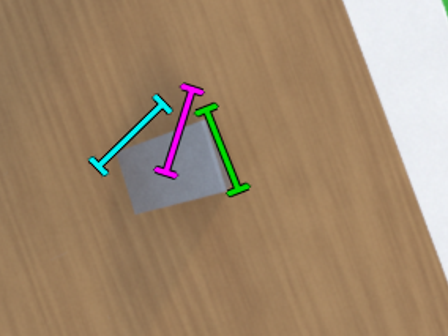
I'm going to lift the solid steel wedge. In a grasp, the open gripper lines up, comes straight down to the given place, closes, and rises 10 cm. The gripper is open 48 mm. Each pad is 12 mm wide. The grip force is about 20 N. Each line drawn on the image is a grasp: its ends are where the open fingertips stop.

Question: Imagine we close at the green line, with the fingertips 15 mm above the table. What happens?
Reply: It's held firmly, and lifts cleanly.
